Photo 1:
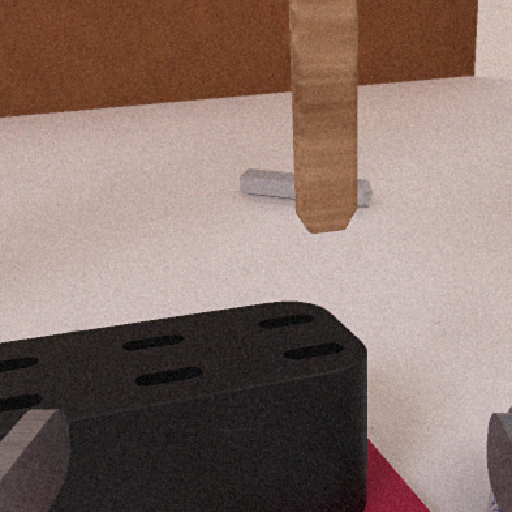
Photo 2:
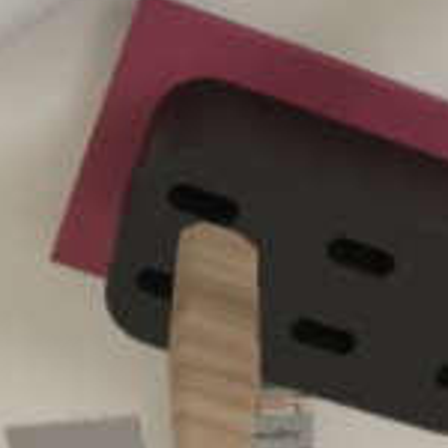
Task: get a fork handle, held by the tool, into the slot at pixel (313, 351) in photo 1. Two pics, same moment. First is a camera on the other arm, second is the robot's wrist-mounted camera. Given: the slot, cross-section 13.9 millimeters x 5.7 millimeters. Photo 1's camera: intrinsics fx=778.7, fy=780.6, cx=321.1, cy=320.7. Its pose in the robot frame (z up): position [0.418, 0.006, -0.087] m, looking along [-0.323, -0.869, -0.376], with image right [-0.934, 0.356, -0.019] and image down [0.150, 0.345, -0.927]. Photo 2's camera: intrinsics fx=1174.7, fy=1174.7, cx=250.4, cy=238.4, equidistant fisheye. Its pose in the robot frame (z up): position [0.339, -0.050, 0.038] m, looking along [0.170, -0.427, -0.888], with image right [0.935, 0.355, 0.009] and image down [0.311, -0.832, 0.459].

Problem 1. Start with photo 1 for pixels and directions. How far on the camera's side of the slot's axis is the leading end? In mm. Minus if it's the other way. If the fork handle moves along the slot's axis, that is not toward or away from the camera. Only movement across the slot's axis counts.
8.8

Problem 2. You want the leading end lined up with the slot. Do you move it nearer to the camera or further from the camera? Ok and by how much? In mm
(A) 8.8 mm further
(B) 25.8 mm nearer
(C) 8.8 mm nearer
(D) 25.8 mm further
A

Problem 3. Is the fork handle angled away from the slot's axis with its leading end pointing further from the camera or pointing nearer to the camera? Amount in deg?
0 deg
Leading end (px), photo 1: (327, 230)
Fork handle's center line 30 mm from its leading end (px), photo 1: (324, 67)
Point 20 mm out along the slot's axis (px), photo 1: (311, 263)
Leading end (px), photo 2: (218, 234)
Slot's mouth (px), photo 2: (203, 204)
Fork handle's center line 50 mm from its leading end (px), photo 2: (212, 422)
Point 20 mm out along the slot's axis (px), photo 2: (200, 255)
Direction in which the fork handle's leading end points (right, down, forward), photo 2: [-0.01, -0.46, 0.89]
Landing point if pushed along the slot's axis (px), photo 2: (221, 160)
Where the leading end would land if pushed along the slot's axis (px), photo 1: (329, 368)
